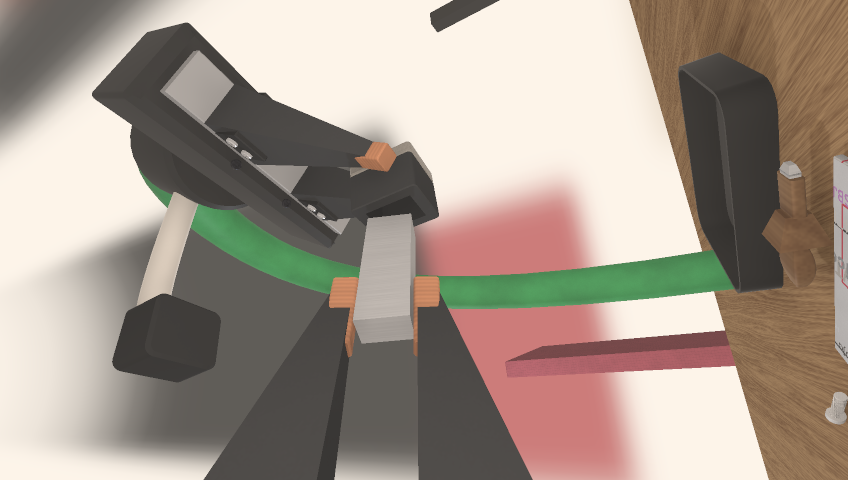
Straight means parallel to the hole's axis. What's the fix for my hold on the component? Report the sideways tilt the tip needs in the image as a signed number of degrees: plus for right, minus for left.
-6°
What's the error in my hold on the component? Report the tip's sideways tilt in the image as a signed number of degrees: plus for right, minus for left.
6°
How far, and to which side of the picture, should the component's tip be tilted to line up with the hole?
6° to the left
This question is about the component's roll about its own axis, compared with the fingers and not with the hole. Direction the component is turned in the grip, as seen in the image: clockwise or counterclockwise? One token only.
counterclockwise
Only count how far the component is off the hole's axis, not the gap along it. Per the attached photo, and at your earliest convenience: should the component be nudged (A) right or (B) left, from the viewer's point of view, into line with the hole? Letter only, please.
A
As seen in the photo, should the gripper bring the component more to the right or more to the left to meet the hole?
It should bring it more to the right.
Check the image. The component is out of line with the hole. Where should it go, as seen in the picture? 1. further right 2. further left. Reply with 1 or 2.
1
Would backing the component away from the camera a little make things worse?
Yes
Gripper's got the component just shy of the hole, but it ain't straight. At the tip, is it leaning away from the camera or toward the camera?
Away
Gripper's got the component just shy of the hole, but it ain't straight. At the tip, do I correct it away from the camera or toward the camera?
Toward
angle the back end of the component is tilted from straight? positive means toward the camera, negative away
+14°
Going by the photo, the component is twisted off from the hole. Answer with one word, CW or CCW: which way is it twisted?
CW
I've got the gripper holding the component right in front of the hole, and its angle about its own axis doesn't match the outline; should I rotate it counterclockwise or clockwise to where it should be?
Rotate it 19° counterclockwise.
